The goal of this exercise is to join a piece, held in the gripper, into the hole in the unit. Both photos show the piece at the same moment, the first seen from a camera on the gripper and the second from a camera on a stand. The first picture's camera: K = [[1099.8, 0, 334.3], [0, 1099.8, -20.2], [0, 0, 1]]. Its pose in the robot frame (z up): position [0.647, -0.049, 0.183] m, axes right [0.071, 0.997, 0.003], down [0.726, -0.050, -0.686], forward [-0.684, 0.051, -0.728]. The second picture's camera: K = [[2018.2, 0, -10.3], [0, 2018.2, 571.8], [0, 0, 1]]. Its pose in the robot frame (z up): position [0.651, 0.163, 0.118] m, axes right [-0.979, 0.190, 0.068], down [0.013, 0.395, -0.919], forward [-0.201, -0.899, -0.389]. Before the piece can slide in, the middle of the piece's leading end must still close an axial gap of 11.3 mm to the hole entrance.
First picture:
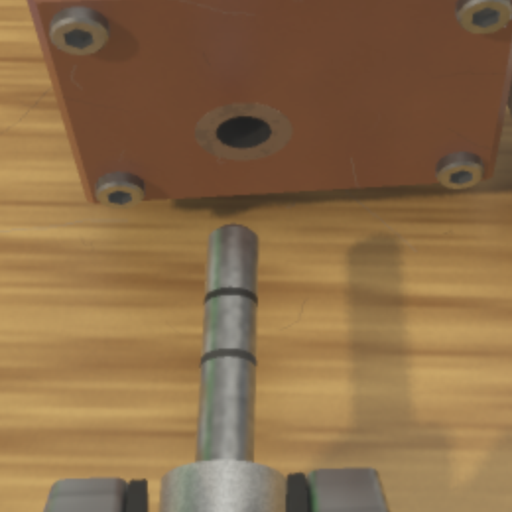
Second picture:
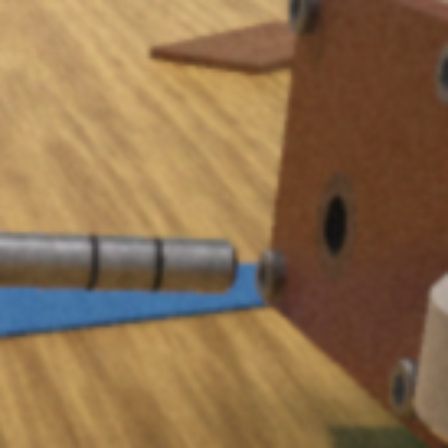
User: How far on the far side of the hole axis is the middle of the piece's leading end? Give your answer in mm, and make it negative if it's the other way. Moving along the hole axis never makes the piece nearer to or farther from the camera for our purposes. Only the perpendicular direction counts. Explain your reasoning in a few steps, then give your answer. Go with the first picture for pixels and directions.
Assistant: The first picture: tip at (233, 233), hole at (243, 132)
The second picture: tip at (232, 267), hole at (335, 225)
Let g be the gap along the axis, d the offset away from the first picture's camera, and s the offset to the right in the first picture
s ≈ -1.4 mm
In the first picture it looks 12.4 mm out along the axis: 0.81 g + 0.58 d = 12.4
In the second picture it looks 5.0 mm across the axis (down is positive): 0.96 d + 0.28 s = 5.0
Solving: g = 11.3 mm, d = 5.6 mm
=> +5.6

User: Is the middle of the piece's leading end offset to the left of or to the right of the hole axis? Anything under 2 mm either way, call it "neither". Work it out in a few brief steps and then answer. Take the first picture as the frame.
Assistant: Tip at (233, 233), hole at (243, 132)
Gap along the axis ≈ 11.3 mm
Pushed straight in, it lands at (232, 157)
Its miss has a component of 11.1 px to the left
Scale that way ≈ 7.73 px/mm
Offset = 11.1 / 7.73 = 1.4 mm
=> neither
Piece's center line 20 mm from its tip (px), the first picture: (227, 390)
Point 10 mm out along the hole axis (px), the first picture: (244, 199)
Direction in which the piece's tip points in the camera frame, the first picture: [-0.03, -0.73, 0.69]
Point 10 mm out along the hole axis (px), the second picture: (253, 223)
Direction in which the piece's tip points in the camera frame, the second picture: [0.99, 0.01, 0.16]
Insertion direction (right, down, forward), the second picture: [0.98, -0.01, 0.20]
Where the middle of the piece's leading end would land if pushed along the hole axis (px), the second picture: (324, 268)

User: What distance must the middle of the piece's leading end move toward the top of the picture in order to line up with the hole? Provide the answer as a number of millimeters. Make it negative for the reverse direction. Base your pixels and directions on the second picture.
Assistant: +5.0

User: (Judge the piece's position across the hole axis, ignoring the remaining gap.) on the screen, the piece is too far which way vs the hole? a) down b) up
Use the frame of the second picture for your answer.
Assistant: a
